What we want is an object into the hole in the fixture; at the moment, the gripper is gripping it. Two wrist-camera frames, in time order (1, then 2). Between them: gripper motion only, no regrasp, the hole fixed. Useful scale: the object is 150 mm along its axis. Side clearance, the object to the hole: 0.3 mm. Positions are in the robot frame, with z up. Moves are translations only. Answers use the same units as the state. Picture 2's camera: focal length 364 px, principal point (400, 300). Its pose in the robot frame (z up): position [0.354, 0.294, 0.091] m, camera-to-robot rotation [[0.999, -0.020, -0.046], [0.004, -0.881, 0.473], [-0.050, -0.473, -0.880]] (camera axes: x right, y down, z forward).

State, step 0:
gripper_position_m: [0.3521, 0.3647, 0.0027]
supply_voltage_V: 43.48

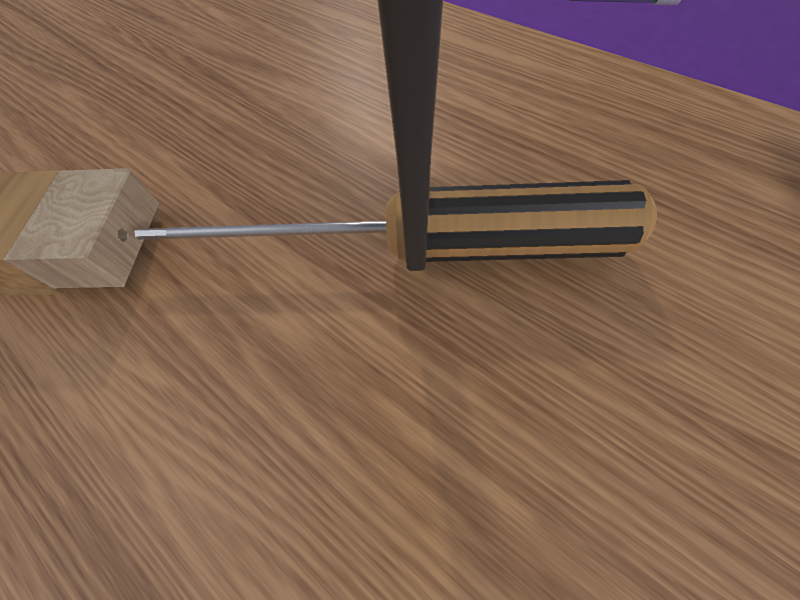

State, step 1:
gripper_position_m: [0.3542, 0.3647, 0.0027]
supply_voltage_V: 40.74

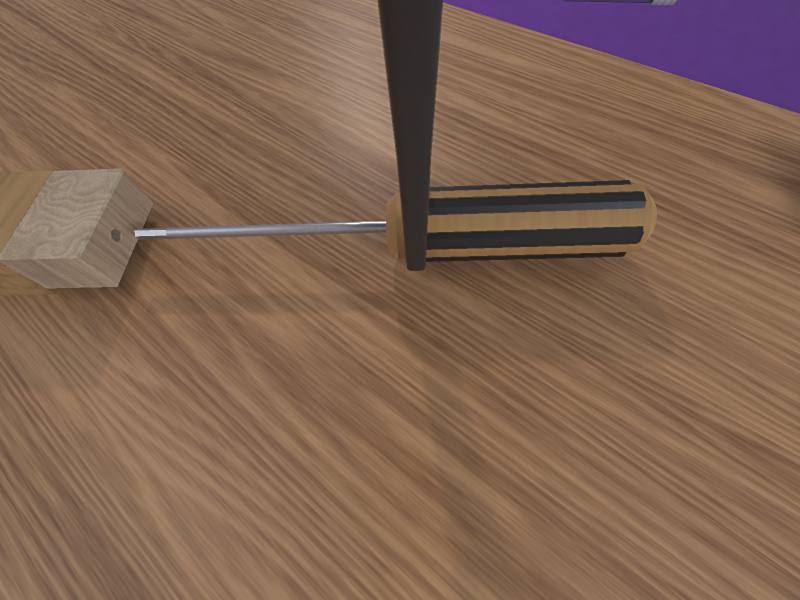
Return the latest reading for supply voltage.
40.74 V
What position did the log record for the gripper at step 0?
[0.3521, 0.3647, 0.0027]
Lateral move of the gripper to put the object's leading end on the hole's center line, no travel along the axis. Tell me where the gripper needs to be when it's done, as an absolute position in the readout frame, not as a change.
[0.3542, 0.3647, 0.0024]
